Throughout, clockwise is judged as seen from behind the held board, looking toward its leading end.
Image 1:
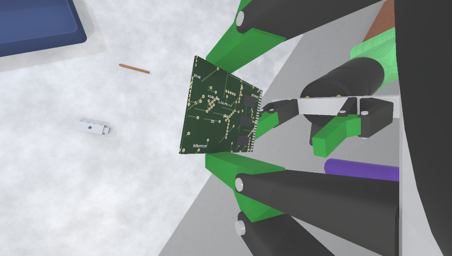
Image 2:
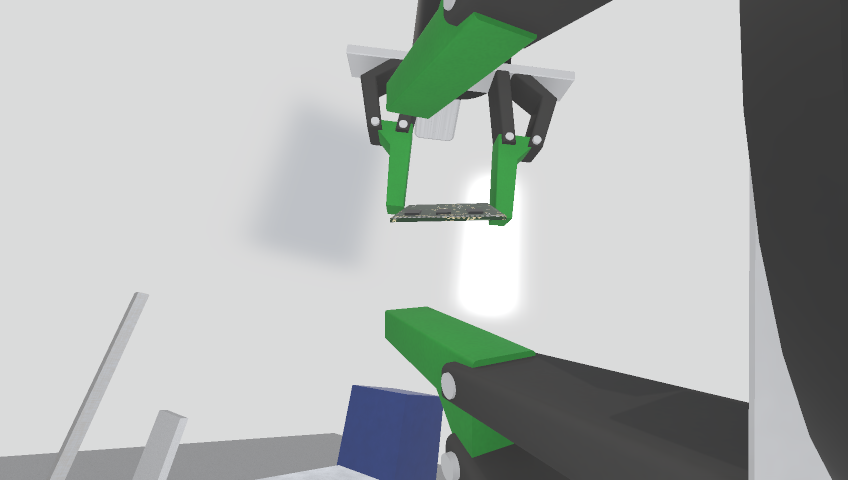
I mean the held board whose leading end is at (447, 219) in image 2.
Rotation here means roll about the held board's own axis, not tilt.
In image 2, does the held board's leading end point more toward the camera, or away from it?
toward
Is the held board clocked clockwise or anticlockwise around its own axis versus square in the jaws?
clockwise
